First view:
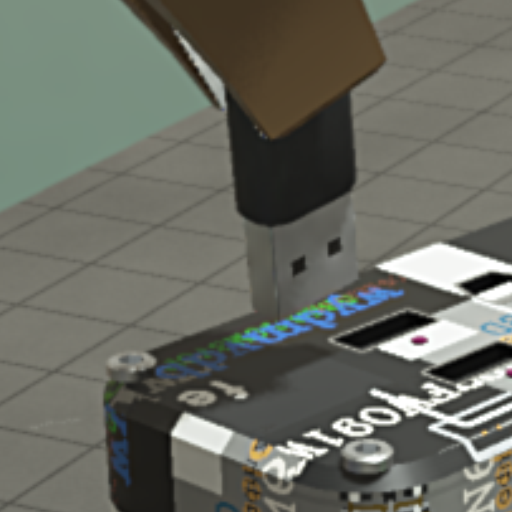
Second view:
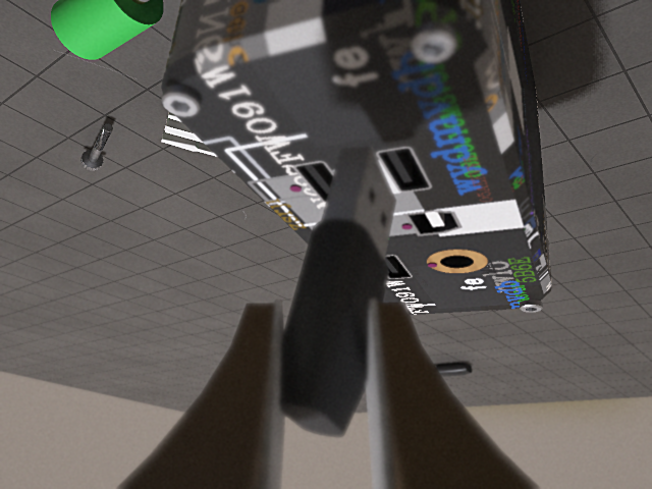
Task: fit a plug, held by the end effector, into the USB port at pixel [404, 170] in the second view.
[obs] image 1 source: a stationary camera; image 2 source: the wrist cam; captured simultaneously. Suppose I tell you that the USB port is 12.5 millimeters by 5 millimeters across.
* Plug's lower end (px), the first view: [306, 295]
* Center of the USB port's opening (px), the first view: [385, 330]
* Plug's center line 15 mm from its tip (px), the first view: [295, 173]
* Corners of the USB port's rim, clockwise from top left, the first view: [330, 340], [407, 310], [439, 320], [362, 351]
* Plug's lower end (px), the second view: [370, 175]
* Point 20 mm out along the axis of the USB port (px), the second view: [401, 287]
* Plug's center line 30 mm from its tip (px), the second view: [321, 381]
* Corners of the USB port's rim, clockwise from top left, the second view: [377, 152], [408, 147], [430, 187], [401, 191]
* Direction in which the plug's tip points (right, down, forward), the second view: [0.22, -0.84, 0.49]
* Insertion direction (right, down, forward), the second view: [0.08, -0.91, 0.41]
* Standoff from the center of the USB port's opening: 8 mm
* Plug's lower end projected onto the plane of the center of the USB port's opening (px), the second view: [372, 126]
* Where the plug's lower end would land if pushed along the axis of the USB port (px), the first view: [308, 365]

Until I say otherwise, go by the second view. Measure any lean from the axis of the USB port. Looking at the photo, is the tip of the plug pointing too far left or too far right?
It's pointing too far right.

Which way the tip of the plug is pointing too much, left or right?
It points too much to the right.

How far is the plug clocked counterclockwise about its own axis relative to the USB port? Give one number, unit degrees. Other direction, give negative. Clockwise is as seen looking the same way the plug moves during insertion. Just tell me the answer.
-1

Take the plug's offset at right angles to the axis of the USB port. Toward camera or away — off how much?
12 mm toward the camera.

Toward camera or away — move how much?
12 mm away from the camera.

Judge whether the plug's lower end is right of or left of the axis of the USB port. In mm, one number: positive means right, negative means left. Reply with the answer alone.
-5

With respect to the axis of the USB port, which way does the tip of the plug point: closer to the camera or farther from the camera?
Farther

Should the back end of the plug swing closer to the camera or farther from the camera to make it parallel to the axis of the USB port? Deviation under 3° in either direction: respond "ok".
Farther

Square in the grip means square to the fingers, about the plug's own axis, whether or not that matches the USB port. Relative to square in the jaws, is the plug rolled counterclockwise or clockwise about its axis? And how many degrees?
Counterclockwise, 21°
